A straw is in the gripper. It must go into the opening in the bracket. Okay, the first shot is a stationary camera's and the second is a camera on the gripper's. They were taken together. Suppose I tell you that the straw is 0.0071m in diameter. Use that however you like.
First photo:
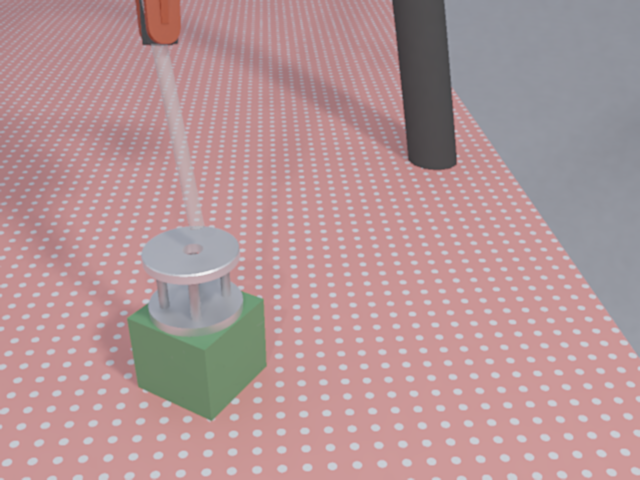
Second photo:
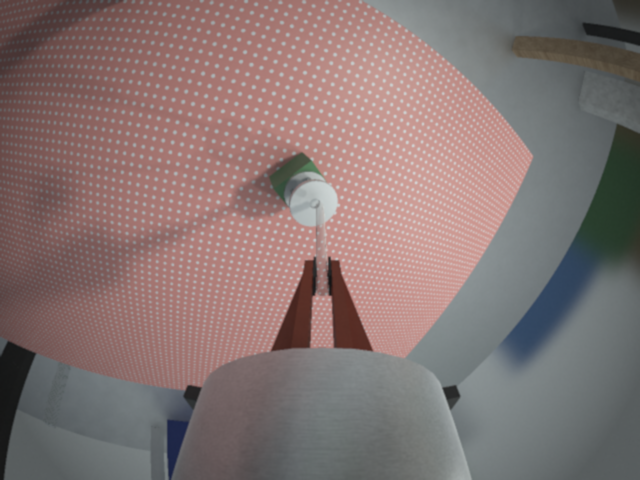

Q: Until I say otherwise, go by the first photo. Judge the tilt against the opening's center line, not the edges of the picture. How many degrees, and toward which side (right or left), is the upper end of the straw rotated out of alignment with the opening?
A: 6° to the left
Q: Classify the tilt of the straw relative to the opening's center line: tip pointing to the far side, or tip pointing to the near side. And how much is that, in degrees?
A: 15° to the near side
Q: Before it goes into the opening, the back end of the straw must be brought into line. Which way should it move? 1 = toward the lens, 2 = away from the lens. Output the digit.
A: 1
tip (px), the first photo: (197, 227)
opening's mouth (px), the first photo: (192, 249)
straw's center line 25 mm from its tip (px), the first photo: (186, 176)
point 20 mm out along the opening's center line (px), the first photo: (189, 212)
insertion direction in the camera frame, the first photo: [0.00, 0.86, 0.51]
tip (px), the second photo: (319, 205)
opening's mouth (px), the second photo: (314, 203)
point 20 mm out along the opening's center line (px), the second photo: (321, 212)
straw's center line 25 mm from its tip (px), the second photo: (320, 219)
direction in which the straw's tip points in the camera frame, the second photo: [-0.02, -0.56, 0.83]
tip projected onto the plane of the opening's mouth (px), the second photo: (316, 200)
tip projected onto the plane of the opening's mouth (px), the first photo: (199, 249)
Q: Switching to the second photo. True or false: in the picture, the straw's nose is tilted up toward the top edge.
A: True
